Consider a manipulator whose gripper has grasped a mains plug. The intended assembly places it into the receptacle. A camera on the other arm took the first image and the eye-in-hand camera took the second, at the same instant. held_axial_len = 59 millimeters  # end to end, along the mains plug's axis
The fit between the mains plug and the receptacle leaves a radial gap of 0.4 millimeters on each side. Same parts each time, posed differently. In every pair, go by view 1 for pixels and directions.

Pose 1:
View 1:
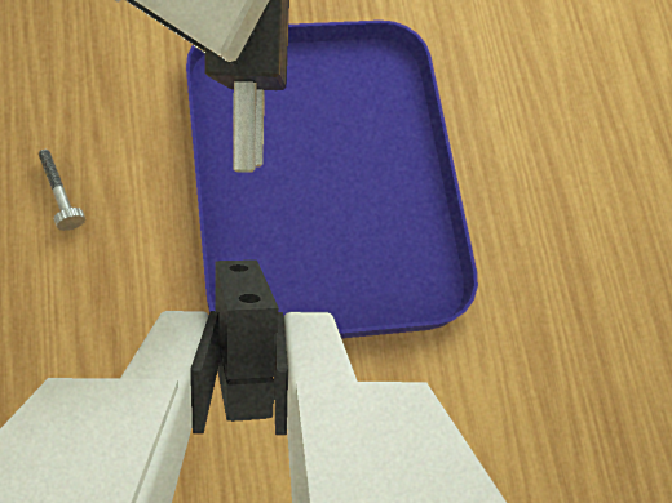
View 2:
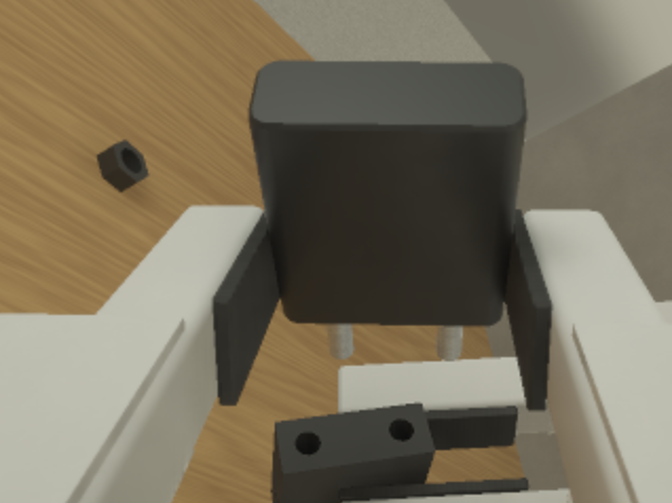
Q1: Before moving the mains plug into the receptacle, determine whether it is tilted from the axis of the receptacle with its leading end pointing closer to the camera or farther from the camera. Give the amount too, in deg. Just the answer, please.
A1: closer, 8 deg

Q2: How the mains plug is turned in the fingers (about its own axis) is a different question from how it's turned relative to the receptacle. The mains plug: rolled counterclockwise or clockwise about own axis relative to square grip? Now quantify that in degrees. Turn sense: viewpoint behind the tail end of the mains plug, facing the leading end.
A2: 0 deg

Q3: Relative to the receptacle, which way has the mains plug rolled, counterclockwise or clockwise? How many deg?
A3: clockwise, 15 deg
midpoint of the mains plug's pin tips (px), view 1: [249, 168]
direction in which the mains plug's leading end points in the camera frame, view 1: [-0.02, 0.95, 0.30]

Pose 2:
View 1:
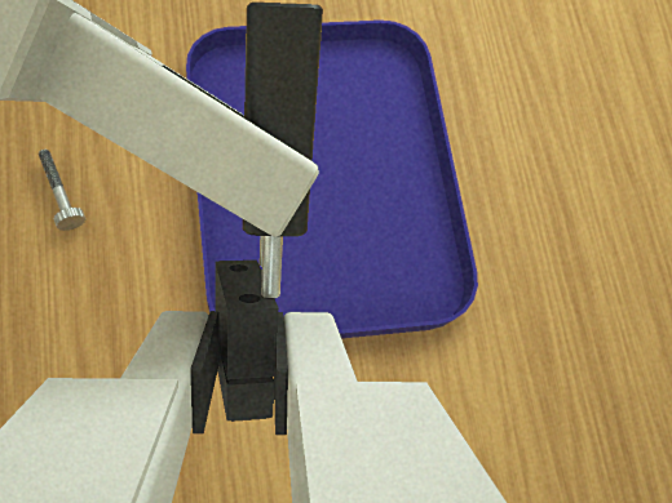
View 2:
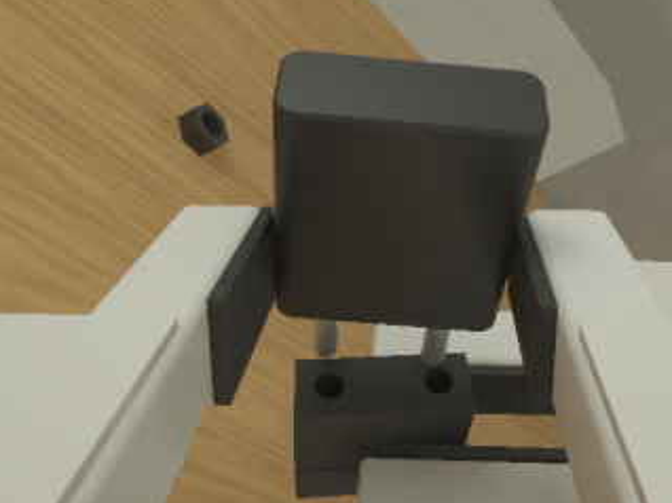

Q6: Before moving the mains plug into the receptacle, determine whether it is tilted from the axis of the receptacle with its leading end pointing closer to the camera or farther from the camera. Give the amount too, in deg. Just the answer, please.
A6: 0 deg

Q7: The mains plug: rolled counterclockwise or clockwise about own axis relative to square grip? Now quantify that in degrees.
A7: 0 deg

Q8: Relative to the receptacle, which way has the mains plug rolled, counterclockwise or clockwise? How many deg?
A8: clockwise, 8 deg
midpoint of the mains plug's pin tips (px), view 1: [268, 280]
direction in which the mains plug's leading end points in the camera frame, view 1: [-0.03, 0.90, 0.43]

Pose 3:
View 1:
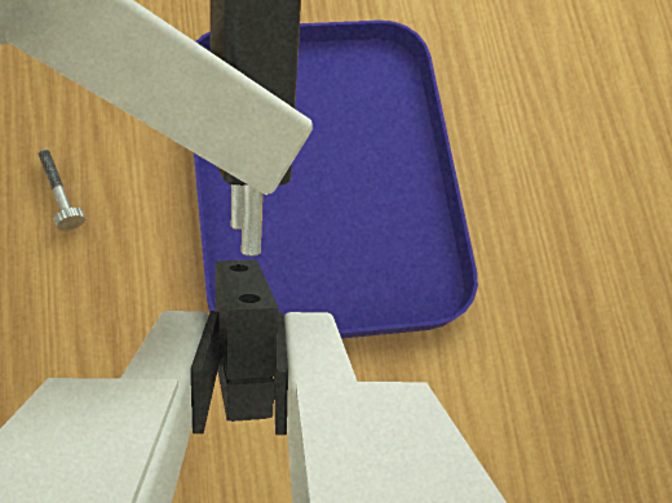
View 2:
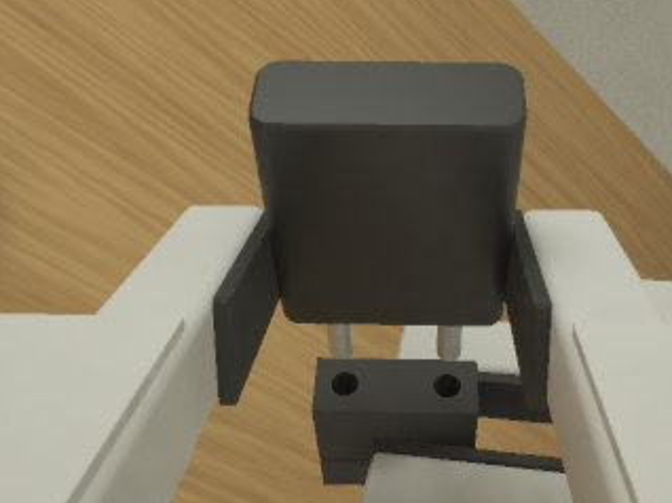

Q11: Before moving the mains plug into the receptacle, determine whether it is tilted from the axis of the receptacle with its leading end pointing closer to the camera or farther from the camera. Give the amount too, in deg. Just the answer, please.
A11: 0 deg

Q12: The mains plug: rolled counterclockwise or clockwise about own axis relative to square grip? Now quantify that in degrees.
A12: 0 deg

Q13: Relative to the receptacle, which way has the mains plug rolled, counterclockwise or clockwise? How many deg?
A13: 0 deg
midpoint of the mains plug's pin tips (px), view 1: [244, 240]
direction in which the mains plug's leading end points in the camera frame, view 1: [-0.04, 0.90, 0.43]

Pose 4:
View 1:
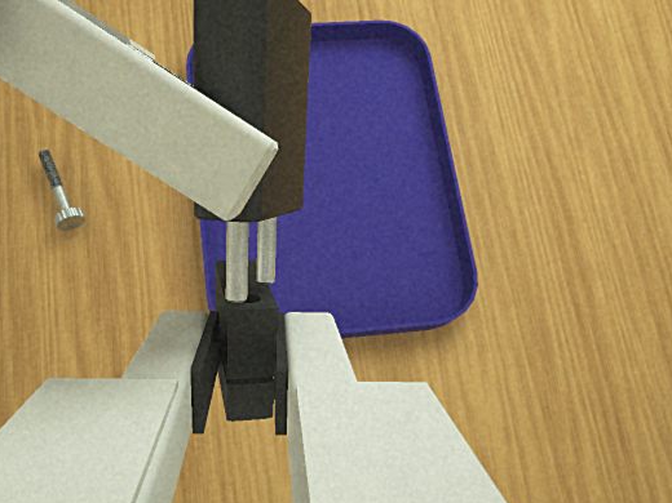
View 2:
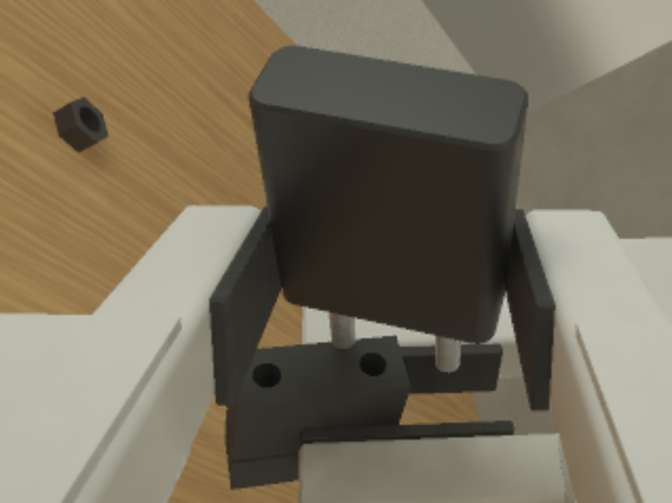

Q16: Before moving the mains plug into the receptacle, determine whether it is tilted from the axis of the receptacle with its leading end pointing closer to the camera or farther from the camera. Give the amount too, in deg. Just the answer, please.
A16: closer, 10 deg

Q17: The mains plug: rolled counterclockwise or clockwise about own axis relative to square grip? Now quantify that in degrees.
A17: clockwise, 14 deg

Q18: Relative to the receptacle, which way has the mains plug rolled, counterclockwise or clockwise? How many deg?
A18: clockwise, 29 deg
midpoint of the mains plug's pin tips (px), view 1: [251, 290]
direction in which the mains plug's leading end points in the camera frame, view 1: [-0.03, 0.96, 0.26]

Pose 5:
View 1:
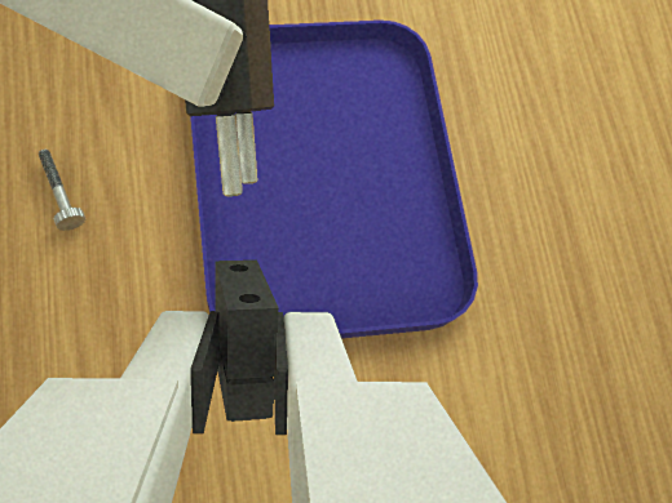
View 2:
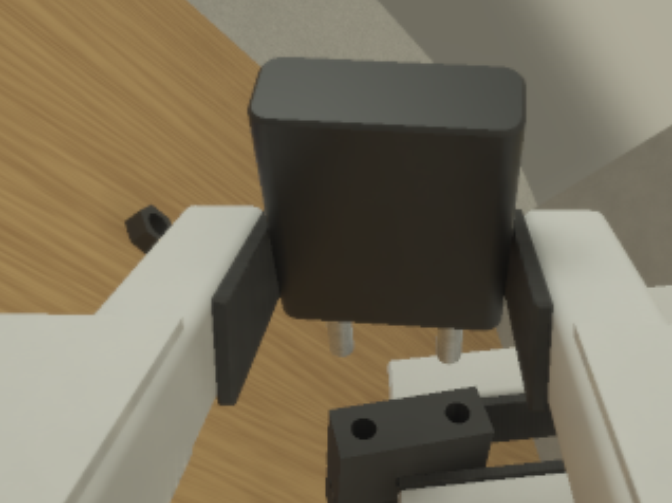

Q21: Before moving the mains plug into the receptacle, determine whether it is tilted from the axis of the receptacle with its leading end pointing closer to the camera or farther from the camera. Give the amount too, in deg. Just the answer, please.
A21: closer, 6 deg

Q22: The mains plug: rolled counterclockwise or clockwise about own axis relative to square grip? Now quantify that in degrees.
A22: clockwise, 3 deg

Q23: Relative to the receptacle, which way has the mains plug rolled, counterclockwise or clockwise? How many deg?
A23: clockwise, 19 deg
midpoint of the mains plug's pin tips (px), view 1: [241, 188]
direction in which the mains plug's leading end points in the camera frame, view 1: [0.07, 0.94, 0.34]

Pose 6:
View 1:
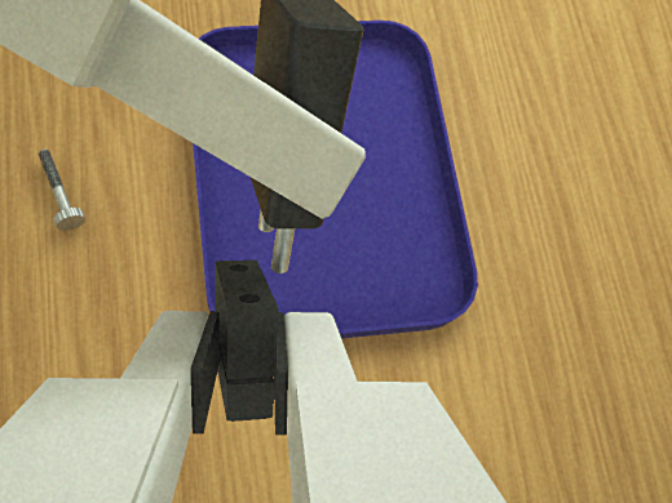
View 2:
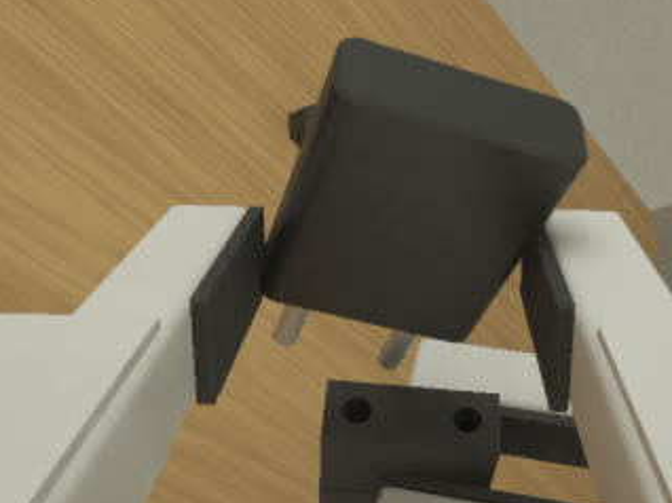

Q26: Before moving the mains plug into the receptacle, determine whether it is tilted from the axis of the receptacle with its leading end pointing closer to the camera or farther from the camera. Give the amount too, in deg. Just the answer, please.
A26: farther, 15 deg

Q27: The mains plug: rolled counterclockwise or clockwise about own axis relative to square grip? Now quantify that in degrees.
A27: 0 deg

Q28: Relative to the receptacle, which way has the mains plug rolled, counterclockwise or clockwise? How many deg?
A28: counterclockwise, 1 deg
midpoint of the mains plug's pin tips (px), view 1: [272, 248]
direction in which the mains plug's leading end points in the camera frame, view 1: [-0.11, 0.76, 0.64]
